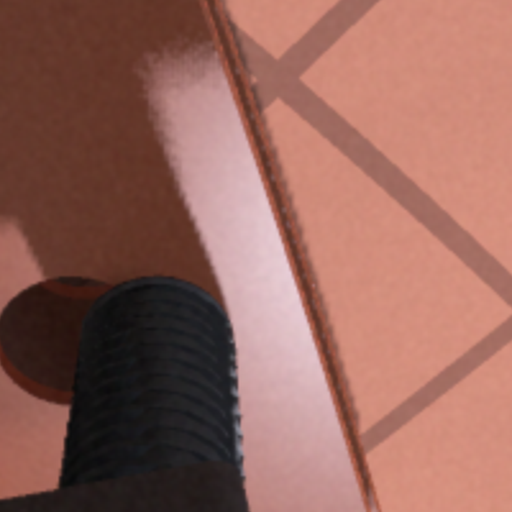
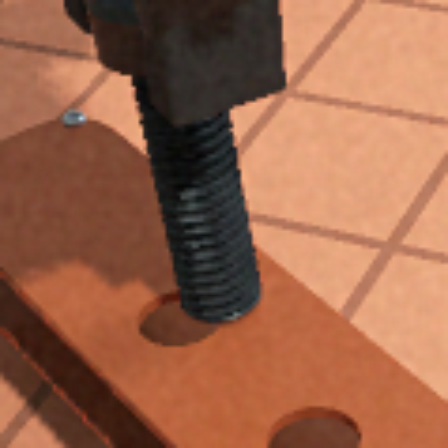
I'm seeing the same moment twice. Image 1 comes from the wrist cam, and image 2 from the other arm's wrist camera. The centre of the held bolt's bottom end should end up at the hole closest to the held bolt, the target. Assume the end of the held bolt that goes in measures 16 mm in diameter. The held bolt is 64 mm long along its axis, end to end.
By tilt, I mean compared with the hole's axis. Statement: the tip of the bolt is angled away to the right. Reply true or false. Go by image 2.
true

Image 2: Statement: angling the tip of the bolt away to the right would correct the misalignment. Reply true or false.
false

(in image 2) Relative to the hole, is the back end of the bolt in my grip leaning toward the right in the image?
No

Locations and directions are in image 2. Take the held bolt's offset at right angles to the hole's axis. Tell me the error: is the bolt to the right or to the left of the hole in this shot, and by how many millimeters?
To the right, 8.3 millimeters

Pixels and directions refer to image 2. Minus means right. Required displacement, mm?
8.3 mm

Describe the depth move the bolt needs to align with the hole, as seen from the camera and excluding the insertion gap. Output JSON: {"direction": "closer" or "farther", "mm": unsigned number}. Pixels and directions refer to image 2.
{"direction": "closer", "mm": 2.1}

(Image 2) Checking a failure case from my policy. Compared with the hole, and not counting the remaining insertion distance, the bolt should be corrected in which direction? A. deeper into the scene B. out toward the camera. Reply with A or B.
B

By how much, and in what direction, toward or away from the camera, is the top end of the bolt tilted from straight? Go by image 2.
5° away from the camera

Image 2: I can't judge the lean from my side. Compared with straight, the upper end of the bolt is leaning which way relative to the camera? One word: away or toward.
away

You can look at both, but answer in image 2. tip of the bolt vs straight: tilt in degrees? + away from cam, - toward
-5°
